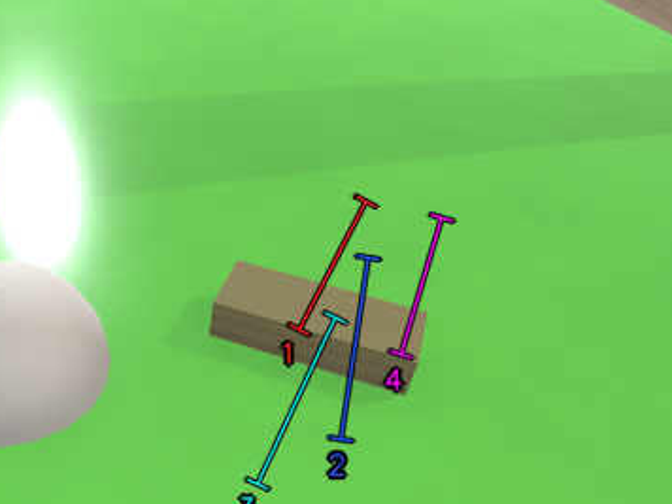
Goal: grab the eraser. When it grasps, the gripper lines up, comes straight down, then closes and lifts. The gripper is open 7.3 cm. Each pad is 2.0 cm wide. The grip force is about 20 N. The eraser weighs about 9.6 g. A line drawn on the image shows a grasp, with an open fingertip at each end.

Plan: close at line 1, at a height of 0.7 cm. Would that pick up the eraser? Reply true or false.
false
